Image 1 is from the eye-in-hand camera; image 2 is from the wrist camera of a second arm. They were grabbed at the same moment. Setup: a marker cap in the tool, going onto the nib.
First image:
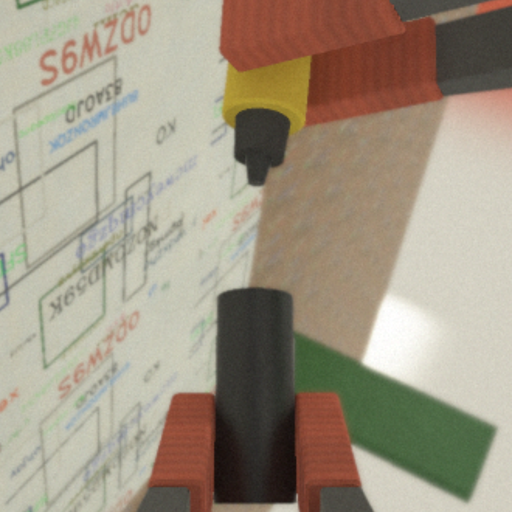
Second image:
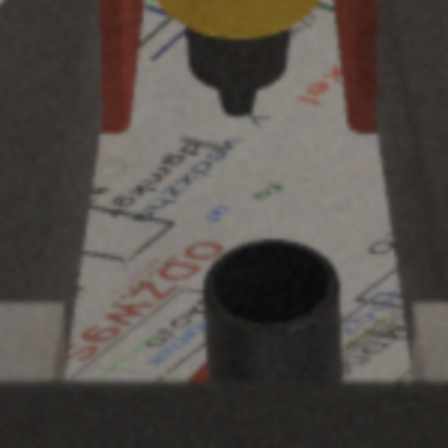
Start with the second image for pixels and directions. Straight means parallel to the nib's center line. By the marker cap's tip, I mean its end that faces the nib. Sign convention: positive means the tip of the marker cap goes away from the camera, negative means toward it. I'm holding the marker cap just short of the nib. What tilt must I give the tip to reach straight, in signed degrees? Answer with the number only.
-5.1

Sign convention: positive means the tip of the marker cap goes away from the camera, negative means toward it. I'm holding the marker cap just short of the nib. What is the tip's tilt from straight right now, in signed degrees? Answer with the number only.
5.1
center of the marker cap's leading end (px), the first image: (255, 296)
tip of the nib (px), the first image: (256, 183)
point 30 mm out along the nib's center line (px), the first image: (238, 347)
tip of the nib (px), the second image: (237, 106)
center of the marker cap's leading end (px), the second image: (270, 282)
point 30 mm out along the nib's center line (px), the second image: (235, 358)
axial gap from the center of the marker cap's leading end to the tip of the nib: 20.2 mm
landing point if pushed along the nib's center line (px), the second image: (273, 109)
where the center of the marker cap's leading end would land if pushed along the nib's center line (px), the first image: (266, 190)
